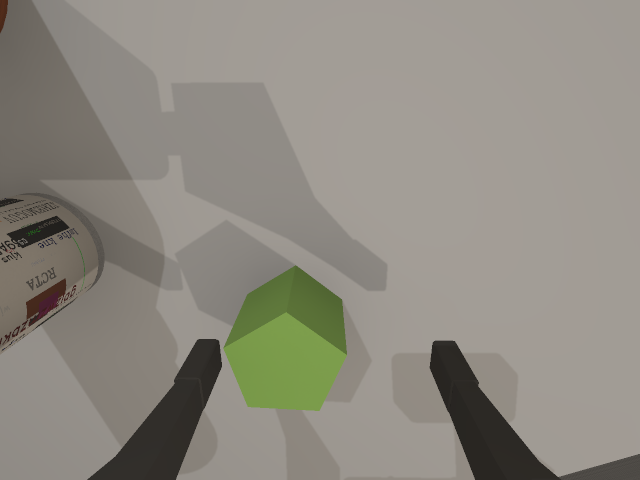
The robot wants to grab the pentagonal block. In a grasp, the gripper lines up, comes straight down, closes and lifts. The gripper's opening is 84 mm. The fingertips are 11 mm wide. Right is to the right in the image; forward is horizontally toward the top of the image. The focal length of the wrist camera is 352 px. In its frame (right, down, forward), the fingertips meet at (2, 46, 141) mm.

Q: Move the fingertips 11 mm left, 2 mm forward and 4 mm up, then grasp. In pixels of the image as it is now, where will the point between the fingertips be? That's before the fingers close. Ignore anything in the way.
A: (296, 355)

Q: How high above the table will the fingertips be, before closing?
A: 40 mm

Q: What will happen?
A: It's held firmly, and lifts cleanly.

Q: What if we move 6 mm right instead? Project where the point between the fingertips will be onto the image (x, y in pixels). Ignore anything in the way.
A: (340, 354)

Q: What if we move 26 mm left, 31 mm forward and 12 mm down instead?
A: (261, 270)
